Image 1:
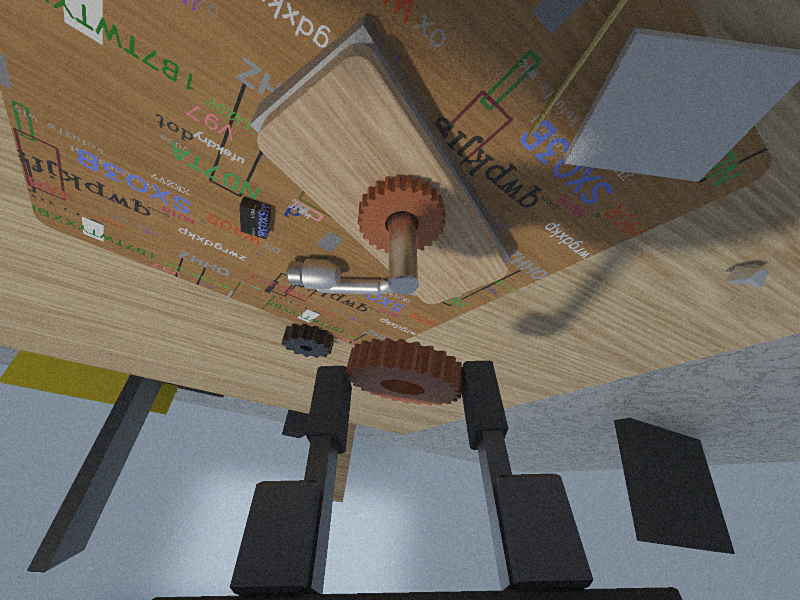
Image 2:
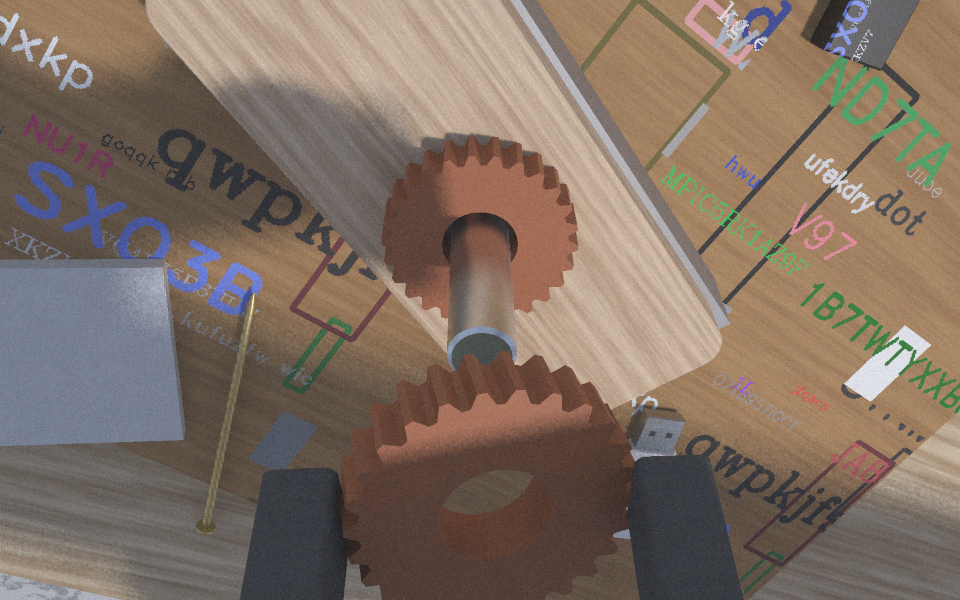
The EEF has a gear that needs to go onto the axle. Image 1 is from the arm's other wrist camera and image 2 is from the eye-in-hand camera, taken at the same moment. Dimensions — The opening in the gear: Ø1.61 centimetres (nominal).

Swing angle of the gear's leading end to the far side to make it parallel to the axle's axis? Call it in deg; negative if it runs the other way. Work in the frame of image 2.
-6
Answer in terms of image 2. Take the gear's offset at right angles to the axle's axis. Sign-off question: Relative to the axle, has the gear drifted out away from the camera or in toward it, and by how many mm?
In toward the camera, 5 mm
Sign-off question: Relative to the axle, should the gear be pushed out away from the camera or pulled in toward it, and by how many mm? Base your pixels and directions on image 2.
Out away from the camera, 5 mm
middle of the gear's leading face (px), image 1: (406, 363)
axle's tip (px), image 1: (403, 286)
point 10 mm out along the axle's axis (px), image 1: (404, 306)
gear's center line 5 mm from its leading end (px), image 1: (404, 375)
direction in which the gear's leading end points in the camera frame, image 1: [0.18, -0.85, 0.50]
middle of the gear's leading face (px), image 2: (482, 472)
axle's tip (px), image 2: (481, 357)
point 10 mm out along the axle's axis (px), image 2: (482, 394)
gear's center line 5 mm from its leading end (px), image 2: (489, 495)
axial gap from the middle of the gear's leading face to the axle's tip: 32 mm
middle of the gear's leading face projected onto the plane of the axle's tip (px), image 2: (480, 337)
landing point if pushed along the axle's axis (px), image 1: (404, 293)
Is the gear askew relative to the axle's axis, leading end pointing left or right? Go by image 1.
right
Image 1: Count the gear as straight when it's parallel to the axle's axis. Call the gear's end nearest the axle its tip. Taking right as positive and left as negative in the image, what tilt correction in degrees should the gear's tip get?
-11°
